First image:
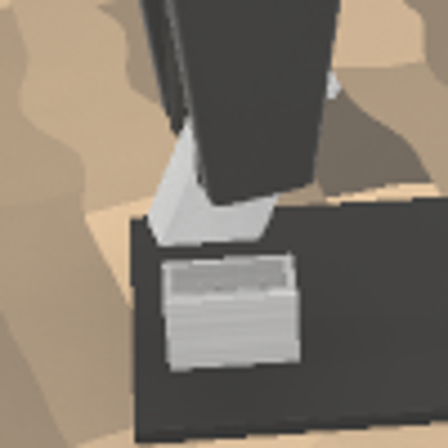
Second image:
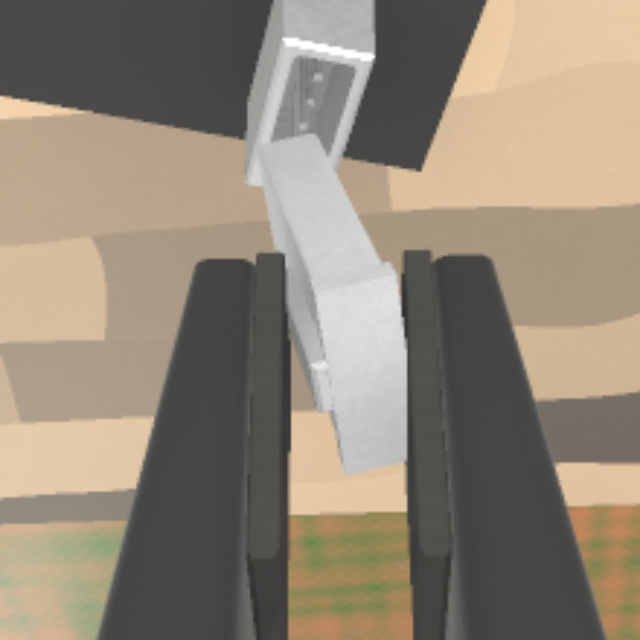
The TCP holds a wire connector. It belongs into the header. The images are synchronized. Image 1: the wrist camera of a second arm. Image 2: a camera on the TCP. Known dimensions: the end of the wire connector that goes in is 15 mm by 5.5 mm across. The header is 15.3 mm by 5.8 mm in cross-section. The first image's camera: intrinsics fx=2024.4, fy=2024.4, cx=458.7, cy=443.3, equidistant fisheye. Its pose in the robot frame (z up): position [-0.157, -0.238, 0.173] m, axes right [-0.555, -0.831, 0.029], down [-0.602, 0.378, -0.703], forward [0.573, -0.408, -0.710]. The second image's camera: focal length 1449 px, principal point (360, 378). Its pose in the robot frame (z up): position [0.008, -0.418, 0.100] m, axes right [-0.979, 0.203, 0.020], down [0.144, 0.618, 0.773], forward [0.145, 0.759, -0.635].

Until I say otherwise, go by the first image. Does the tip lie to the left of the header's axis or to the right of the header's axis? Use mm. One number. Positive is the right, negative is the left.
-3
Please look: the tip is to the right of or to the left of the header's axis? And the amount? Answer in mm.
left, 3 mm
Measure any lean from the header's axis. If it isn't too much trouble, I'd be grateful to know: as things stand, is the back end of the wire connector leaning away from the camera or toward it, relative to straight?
Toward
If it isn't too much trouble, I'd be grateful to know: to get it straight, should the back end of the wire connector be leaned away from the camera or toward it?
Away
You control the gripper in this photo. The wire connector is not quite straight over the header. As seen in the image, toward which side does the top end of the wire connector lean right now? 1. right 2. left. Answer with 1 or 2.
1
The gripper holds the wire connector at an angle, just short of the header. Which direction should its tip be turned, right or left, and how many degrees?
Right, 20 degrees
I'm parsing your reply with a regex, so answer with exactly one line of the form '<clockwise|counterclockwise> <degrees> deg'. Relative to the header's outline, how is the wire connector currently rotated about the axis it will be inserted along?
counterclockwise 20 deg
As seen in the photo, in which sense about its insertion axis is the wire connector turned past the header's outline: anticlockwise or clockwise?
anticlockwise
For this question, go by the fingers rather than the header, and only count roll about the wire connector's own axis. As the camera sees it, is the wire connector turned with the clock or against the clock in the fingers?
against
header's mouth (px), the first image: (228, 276)
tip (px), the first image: (203, 228)
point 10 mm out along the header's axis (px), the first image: (225, 218)
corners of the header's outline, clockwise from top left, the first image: (171, 266), (284, 258), (287, 286), (172, 294)
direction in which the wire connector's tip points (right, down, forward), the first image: [-0.38, 0.60, 0.71]
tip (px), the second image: (298, 213)
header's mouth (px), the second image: (306, 125)
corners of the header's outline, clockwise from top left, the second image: (294, 54), (357, 66), (318, 189), (259, 179)
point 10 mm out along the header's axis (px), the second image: (306, 200)
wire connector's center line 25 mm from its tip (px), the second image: (359, 354)
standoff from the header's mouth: 9 mm
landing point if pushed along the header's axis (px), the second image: (299, 149)
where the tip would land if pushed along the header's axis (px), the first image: (206, 277)
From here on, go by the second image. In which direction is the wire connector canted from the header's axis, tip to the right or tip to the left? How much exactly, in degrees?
left, 11°
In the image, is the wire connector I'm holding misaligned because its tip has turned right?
No
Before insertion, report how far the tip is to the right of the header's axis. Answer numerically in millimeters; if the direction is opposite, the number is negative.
-1
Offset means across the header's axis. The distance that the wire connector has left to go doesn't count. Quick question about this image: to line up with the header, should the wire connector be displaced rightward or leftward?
It should be displaced rightward.
